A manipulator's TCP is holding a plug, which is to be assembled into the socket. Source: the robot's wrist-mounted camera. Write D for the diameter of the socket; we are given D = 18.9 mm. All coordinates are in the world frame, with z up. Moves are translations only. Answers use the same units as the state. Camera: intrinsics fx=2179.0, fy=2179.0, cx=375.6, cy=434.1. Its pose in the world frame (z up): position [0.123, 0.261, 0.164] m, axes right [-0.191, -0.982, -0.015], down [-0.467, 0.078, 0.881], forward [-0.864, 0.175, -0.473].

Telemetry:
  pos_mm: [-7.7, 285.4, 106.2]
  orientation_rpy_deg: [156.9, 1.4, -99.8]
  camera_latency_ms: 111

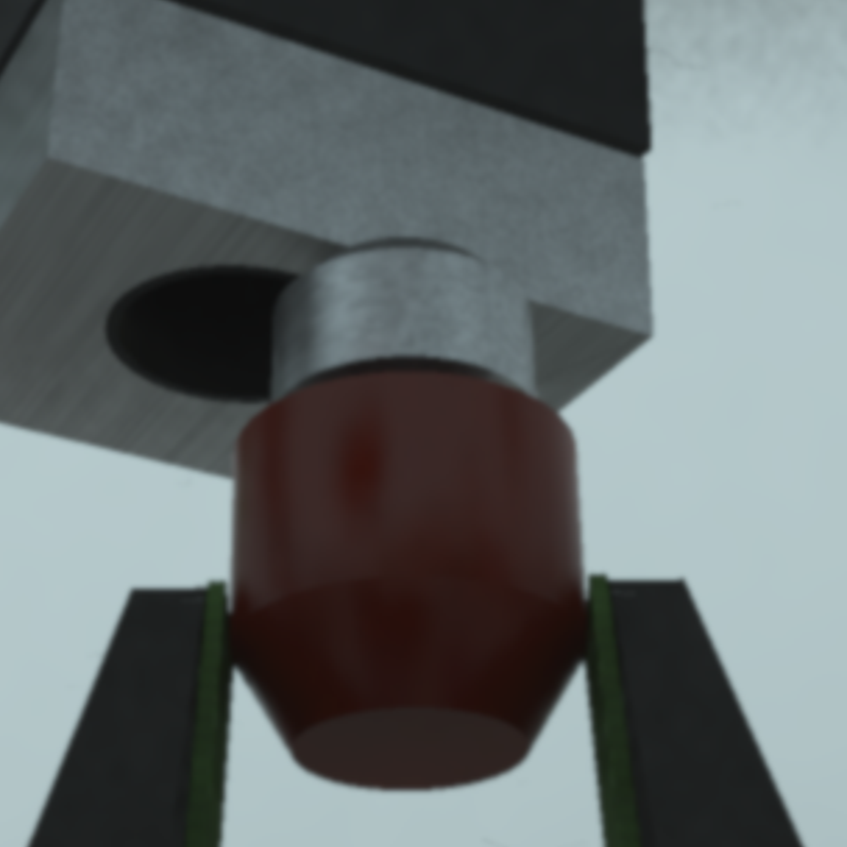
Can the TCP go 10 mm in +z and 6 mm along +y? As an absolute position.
[-7.7, 291.4, 116.2]
